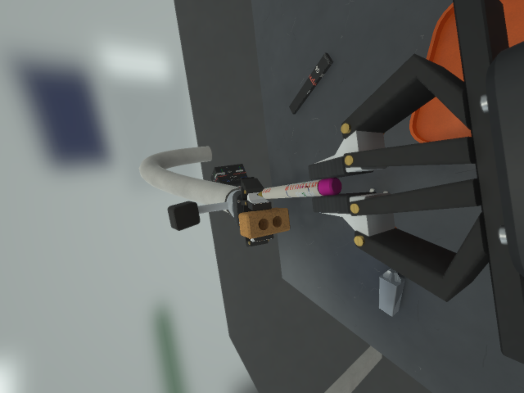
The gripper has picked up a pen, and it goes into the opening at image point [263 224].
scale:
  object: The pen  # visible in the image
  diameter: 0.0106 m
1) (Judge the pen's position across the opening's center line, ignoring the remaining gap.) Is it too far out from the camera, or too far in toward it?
Too far in toward the camera, 12.5 mm.

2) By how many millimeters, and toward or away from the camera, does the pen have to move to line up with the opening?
12.5 mm away from the camera.

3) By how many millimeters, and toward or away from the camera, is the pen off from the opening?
12.5 mm toward the camera.

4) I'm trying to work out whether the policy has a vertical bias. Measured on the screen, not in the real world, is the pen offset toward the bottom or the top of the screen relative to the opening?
Top

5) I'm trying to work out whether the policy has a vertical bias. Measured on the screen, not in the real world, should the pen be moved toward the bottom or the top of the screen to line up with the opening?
Bottom

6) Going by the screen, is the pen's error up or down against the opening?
The error is up on the screen.
